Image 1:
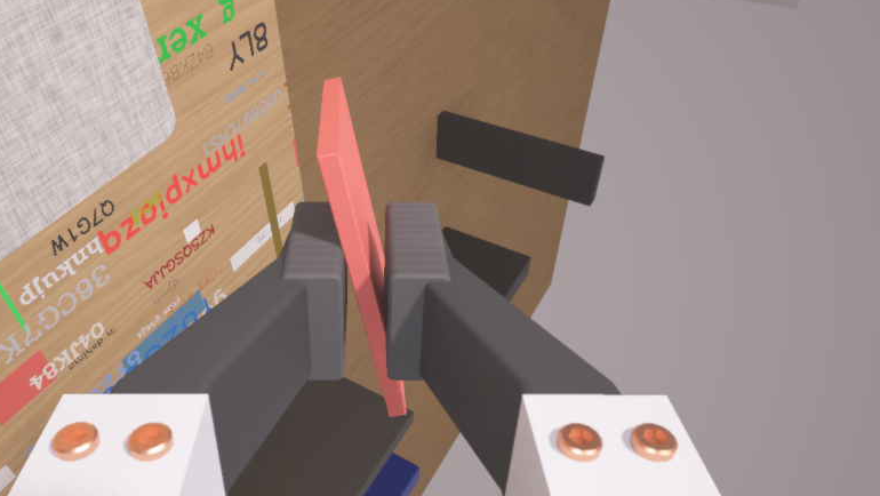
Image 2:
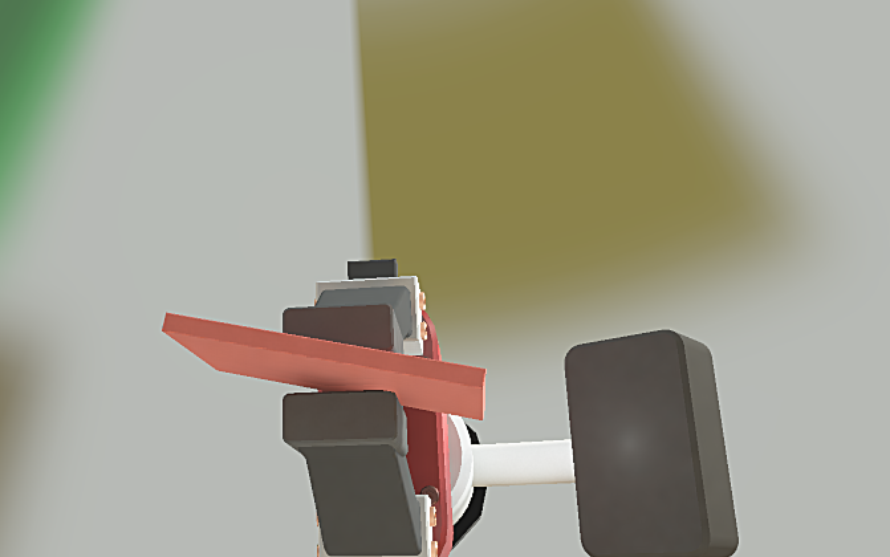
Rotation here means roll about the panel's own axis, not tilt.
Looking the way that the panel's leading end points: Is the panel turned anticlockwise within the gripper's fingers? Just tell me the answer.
Yes

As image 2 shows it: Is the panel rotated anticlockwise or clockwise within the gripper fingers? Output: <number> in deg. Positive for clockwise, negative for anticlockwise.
13

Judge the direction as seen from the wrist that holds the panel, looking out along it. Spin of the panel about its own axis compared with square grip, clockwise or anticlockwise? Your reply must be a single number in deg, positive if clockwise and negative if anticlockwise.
-13

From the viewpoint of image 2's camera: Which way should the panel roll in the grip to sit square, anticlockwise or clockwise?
Anticlockwise
